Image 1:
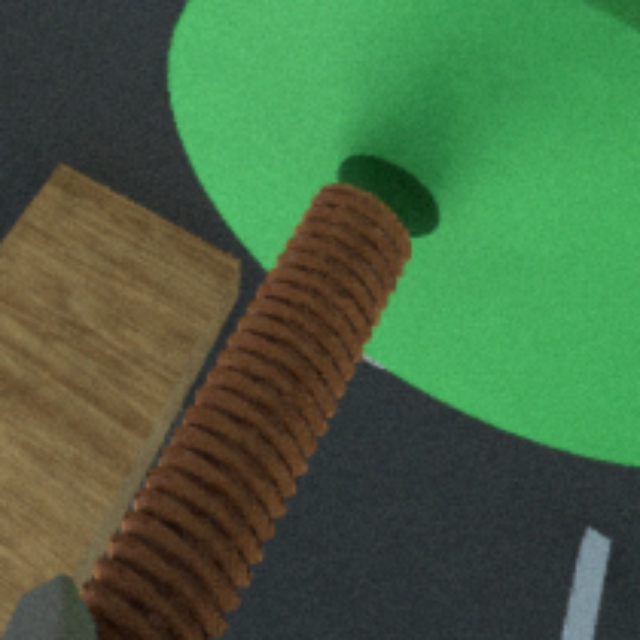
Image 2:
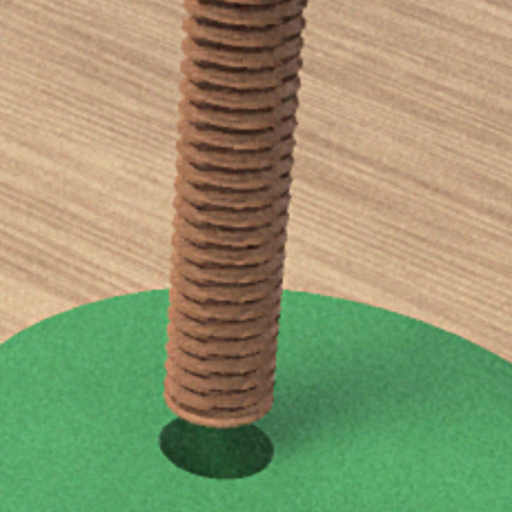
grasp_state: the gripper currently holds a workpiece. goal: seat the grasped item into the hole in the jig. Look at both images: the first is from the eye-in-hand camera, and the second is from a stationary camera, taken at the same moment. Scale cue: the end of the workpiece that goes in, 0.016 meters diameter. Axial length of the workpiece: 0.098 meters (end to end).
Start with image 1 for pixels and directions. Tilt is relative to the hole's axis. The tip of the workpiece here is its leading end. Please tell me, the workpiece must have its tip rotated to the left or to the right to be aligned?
To the left.

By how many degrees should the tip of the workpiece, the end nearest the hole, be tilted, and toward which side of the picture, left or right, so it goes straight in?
4° to the left

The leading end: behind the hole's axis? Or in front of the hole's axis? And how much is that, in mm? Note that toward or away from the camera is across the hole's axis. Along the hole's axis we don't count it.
0.8 mm in front

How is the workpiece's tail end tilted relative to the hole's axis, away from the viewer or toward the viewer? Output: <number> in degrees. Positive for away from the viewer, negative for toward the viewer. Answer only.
1

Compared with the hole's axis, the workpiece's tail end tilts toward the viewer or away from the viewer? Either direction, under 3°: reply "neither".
neither

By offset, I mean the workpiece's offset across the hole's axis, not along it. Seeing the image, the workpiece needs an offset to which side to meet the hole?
The right
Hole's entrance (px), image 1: (387, 196)
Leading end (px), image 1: (364, 221)
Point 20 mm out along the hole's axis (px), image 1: (339, 306)
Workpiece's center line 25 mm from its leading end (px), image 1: (286, 364)
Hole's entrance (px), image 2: (216, 445)
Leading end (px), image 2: (218, 400)
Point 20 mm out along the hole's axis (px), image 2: (234, 325)
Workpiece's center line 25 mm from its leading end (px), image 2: (229, 243)
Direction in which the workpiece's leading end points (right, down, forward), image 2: [-0.08, 0.87, 0.48]
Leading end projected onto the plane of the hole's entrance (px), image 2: (212, 438)
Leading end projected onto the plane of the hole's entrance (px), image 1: (379, 187)
